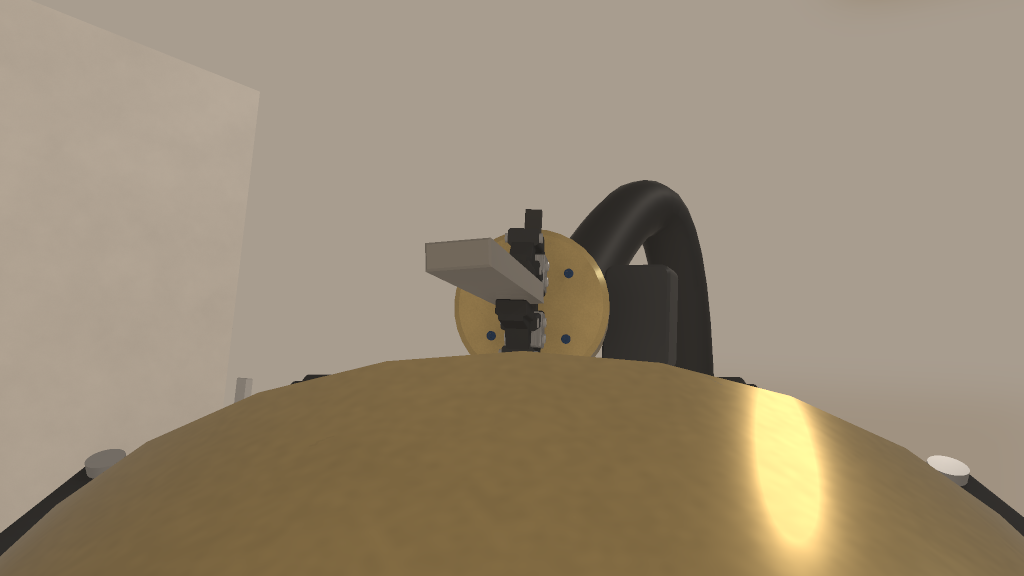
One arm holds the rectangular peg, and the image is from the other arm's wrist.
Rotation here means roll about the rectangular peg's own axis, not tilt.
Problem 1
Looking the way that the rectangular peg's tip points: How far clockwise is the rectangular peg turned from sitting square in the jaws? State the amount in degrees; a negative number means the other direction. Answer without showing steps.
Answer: 5
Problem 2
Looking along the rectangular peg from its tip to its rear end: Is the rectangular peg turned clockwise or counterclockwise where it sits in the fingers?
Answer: counterclockwise
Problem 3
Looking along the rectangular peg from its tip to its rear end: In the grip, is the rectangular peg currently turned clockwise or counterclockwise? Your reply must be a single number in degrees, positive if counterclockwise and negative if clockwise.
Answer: 5
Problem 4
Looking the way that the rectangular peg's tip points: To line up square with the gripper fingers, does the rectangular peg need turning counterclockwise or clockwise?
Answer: counterclockwise
